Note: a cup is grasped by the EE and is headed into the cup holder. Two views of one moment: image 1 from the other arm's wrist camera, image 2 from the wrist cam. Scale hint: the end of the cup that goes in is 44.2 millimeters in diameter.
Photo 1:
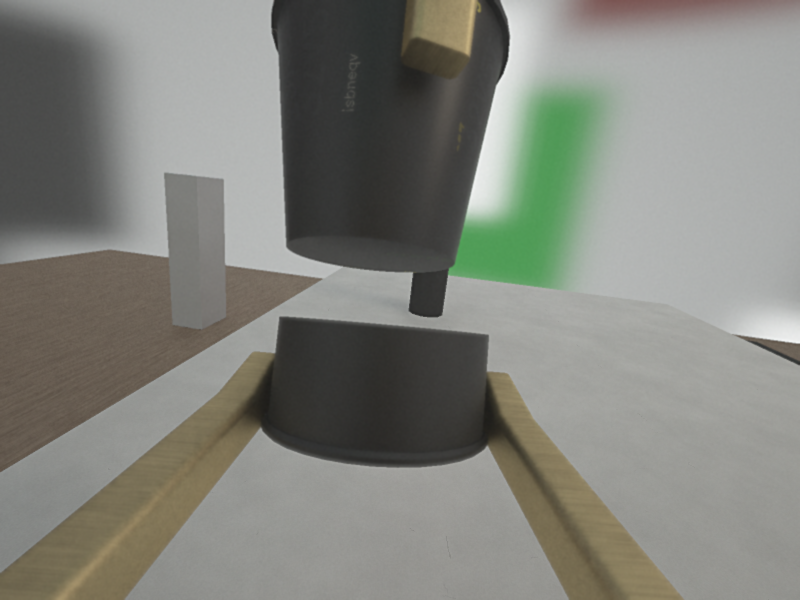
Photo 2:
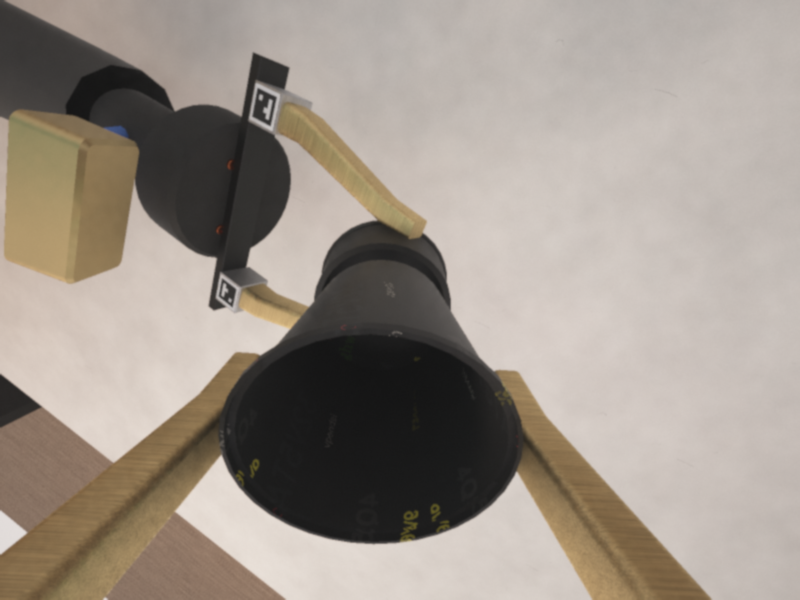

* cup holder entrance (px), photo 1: (385, 326)
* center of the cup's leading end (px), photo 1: (371, 258)
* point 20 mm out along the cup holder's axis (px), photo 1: (391, 252)
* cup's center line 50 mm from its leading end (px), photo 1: (388, 80)
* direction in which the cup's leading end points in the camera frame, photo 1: [-0.09, 0.99, -0.08]
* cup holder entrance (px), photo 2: (382, 308)
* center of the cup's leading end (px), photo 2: (382, 319)
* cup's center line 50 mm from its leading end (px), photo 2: (374, 428)
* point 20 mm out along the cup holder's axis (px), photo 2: (380, 335)
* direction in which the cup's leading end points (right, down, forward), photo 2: [0.00, -0.46, 0.89]
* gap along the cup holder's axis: 17.7 mm
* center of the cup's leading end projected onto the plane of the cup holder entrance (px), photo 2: (383, 296)
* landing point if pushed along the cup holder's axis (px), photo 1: (365, 324)
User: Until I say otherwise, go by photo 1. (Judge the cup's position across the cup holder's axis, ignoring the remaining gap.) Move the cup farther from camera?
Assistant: Yes
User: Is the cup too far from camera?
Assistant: No
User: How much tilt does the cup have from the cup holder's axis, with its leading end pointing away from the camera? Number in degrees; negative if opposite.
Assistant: 0.2
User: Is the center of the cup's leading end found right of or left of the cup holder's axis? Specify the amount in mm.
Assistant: left, 5.2 mm
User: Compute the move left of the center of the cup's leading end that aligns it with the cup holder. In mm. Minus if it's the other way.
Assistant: -5.2
